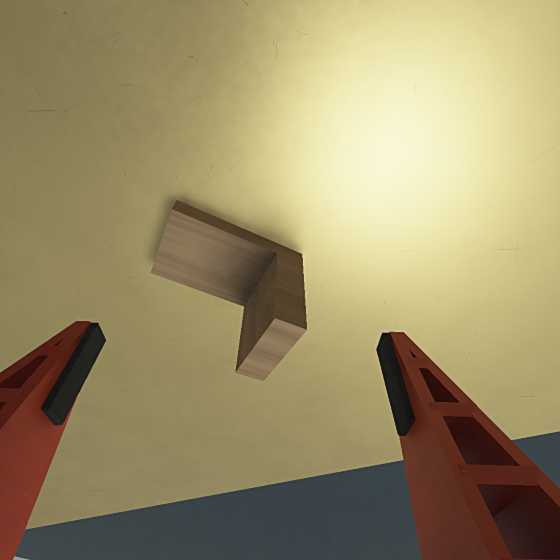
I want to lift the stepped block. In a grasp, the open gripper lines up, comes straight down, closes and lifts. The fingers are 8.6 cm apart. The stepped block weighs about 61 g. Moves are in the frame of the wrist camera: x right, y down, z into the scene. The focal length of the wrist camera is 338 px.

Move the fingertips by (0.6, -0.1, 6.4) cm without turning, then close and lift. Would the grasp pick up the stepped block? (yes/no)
no

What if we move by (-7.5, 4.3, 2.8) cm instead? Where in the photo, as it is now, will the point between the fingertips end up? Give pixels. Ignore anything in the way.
(59, 432)

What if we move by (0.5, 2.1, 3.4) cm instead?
(263, 372)

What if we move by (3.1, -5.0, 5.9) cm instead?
(319, 213)

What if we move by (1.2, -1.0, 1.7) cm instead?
(278, 299)
